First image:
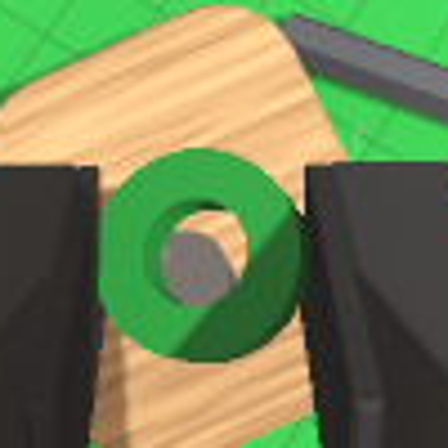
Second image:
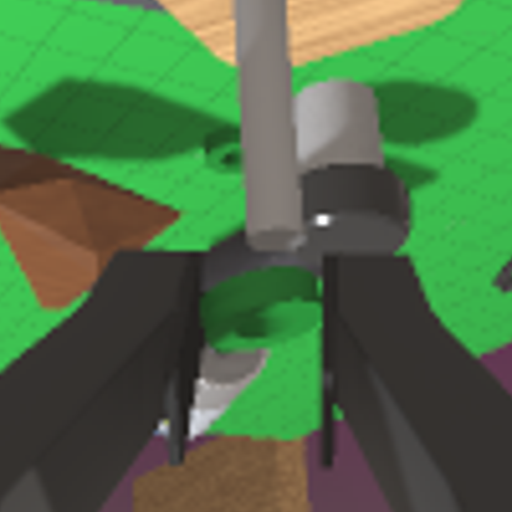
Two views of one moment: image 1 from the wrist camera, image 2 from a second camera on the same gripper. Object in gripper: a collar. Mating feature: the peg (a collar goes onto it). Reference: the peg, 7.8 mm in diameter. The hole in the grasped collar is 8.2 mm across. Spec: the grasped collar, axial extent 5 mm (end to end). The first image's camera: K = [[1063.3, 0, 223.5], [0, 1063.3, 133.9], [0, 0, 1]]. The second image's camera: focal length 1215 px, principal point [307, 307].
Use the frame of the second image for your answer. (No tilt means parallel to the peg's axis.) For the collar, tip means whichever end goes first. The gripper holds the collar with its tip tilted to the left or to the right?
The tip is tilted to the left.
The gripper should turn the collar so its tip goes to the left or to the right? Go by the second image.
So the tip goes to the right.
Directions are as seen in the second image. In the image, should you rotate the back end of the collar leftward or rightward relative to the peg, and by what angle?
Leftward, 10°
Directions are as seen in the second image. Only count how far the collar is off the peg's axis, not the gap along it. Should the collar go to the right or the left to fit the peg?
It should go to the right.
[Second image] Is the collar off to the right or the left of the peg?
It's off to the left.
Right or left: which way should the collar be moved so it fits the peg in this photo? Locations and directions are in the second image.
right
